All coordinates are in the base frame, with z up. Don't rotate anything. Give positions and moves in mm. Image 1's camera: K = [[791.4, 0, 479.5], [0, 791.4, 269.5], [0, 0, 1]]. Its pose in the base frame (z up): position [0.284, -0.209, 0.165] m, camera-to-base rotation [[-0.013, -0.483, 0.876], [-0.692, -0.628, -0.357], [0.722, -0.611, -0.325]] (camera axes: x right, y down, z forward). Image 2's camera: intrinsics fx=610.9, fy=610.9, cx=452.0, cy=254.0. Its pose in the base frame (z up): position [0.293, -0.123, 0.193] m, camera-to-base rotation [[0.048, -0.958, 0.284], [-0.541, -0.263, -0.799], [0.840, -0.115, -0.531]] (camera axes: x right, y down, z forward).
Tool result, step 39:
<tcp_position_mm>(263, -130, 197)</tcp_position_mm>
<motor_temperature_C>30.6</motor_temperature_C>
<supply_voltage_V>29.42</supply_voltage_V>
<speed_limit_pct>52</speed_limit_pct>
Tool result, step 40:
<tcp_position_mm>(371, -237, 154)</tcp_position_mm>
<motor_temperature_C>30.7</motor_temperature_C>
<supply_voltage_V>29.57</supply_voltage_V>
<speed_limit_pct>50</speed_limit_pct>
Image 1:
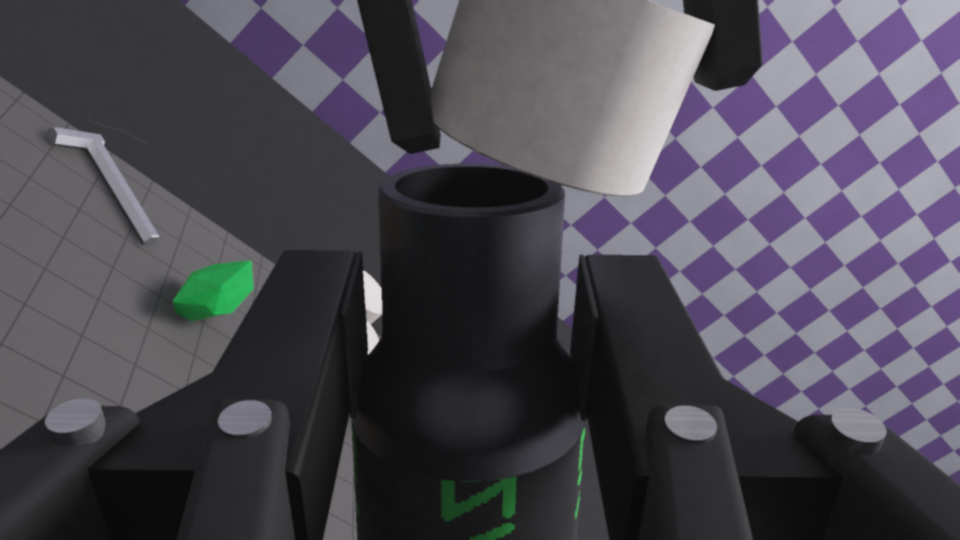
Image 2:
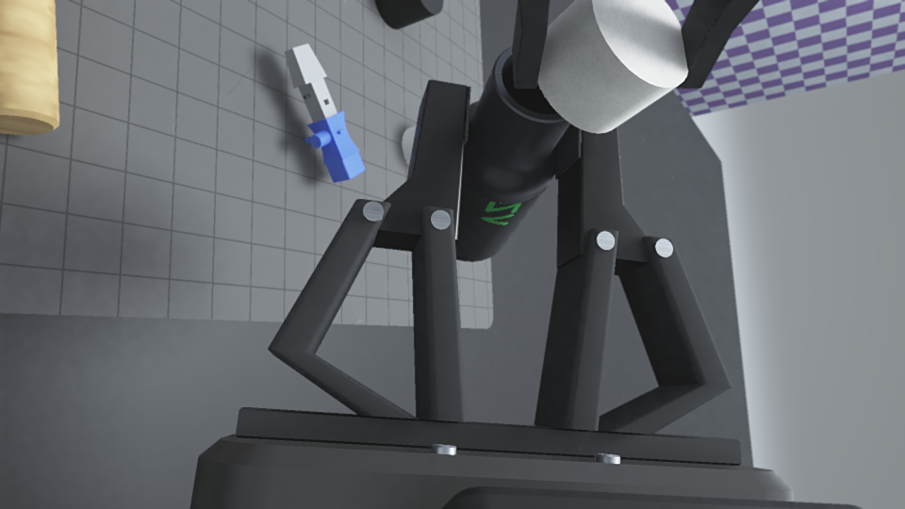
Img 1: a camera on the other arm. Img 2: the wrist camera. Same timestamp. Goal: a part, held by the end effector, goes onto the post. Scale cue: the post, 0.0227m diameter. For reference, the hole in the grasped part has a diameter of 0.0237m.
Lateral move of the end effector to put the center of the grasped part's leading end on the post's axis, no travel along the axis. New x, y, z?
(374, -232, 149)
